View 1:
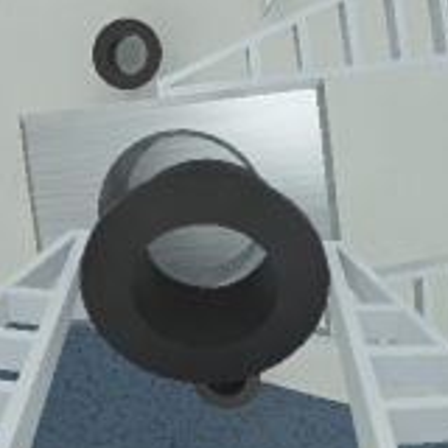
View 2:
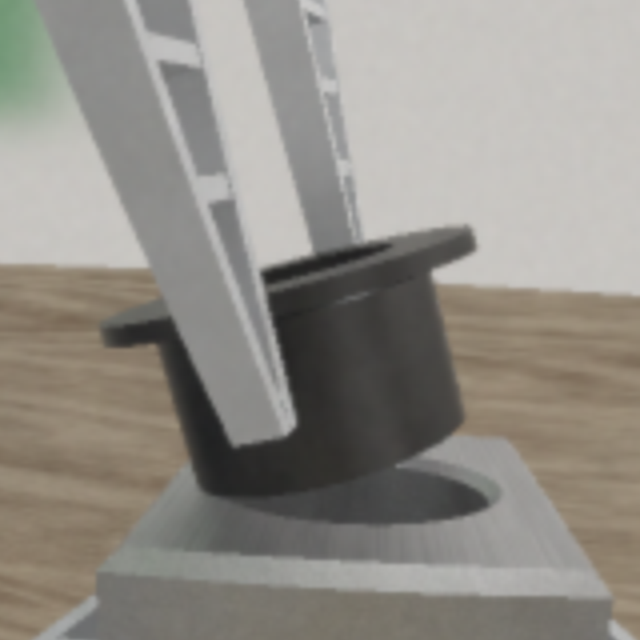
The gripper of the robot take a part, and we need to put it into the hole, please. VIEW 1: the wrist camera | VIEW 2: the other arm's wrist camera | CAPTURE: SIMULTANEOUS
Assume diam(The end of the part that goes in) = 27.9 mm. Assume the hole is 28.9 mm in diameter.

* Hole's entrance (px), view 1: (182, 216)
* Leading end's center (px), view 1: (206, 233)
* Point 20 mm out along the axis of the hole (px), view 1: (161, 240)
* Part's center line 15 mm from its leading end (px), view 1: (204, 279)
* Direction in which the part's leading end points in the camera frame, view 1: [0.02, -0.27, 0.96]
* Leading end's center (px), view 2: (330, 445)
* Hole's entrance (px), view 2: (353, 482)
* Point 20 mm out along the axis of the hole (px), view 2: (362, 293)
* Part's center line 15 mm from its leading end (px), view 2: (291, 300)
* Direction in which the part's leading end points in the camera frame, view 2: [0.24, 0.96, 0.17]
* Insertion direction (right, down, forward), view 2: [-0.05, 0.99, 0.12]
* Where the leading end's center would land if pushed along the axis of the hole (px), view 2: (328, 492)
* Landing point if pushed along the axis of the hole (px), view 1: (210, 227)
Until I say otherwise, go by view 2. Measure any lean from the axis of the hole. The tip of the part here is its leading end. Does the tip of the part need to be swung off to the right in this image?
No.
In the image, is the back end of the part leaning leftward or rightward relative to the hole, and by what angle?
Leftward, 17°
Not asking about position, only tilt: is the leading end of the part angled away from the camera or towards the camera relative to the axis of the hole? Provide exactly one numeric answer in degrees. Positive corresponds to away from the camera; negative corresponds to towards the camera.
3
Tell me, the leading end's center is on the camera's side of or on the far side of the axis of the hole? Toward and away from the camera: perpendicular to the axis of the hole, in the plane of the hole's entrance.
Camera's side
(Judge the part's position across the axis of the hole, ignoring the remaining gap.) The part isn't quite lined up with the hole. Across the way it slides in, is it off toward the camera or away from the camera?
toward
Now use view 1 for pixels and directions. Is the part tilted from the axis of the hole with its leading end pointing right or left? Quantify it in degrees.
Left, 5°
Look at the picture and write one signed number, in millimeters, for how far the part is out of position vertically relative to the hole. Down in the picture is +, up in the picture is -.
+1.9 mm
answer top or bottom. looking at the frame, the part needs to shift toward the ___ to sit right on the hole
top
